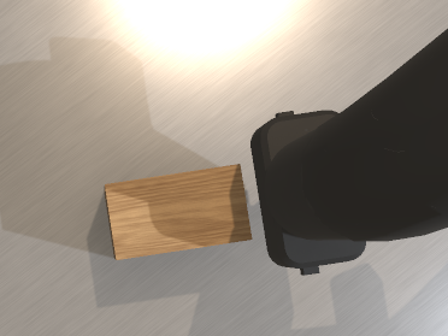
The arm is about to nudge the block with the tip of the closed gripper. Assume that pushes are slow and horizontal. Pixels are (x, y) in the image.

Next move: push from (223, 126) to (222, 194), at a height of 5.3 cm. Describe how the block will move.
It slides, and turns clockwise by about 25° (seen from above).
